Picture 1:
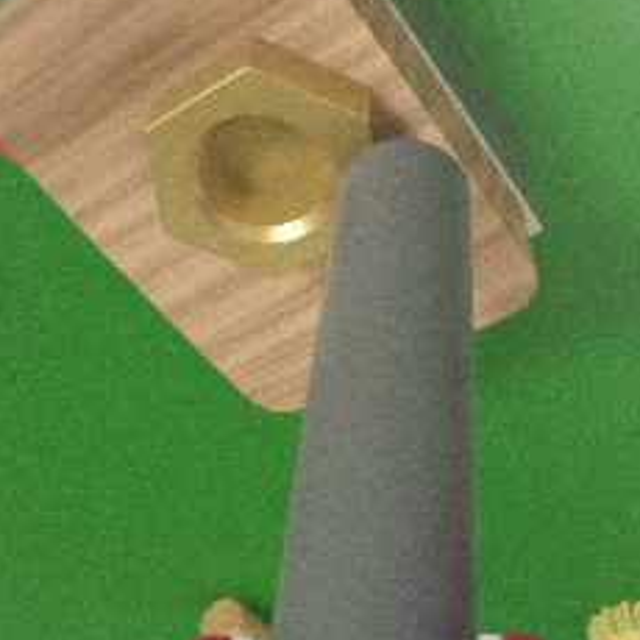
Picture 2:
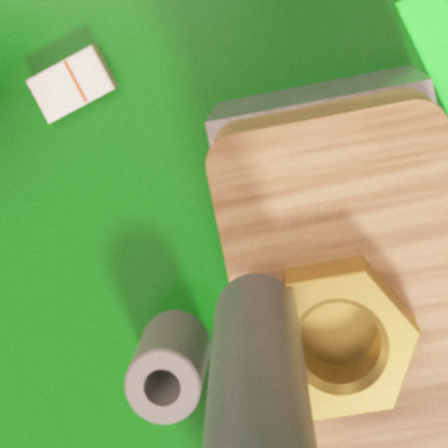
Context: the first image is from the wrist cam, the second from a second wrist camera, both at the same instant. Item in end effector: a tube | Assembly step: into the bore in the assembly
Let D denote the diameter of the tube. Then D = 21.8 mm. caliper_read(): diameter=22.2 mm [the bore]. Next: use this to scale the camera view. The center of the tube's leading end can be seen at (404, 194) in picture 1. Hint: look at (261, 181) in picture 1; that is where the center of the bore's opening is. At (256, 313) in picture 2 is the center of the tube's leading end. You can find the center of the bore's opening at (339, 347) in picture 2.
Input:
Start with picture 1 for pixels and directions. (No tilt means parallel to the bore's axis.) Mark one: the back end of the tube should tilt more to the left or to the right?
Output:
right
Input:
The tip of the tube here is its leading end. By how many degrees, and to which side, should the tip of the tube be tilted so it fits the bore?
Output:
4° to the left
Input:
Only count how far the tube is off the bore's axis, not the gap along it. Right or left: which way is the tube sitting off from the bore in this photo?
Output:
right
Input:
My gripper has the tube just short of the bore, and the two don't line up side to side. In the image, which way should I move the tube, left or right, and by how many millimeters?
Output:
Left, 24.0 mm
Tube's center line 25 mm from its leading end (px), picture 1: (398, 292)
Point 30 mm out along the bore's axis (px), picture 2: (348, 413)
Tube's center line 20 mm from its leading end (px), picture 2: (257, 353)
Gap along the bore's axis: 2.5 mm
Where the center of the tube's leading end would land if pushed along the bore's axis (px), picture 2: (256, 309)
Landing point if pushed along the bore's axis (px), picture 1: (404, 186)
